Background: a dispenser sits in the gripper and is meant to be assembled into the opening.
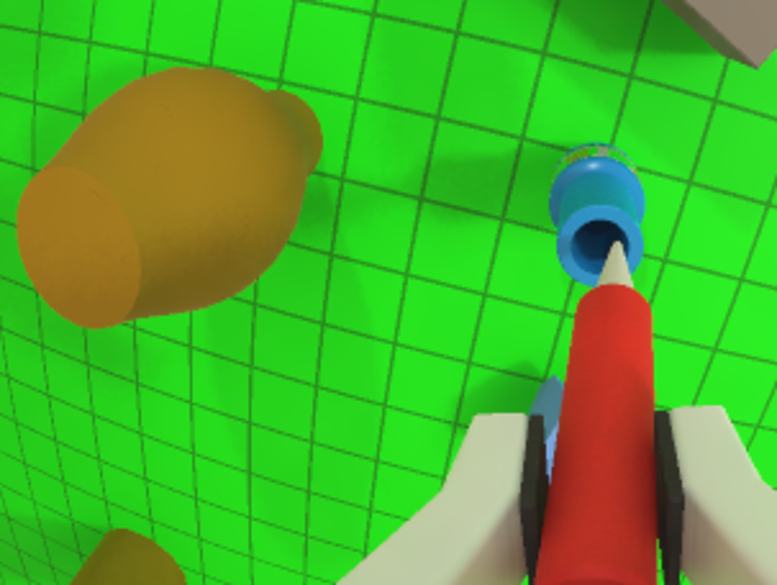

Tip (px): [617, 245]
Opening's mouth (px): [600, 247]
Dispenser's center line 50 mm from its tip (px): [610, 372]
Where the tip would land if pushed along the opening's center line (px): [616, 240]
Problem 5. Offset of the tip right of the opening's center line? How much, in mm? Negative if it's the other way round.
4.1
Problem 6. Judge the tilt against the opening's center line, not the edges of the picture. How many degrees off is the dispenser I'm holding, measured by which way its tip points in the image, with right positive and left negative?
4°
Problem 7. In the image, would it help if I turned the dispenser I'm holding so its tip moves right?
No
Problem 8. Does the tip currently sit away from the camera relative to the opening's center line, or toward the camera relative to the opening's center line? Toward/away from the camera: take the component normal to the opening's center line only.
Toward
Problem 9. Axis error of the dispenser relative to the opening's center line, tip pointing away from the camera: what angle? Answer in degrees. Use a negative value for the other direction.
-5
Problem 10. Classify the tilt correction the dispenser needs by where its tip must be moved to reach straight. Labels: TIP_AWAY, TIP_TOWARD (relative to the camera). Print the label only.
TIP_AWAY
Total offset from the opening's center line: 4.3 mm
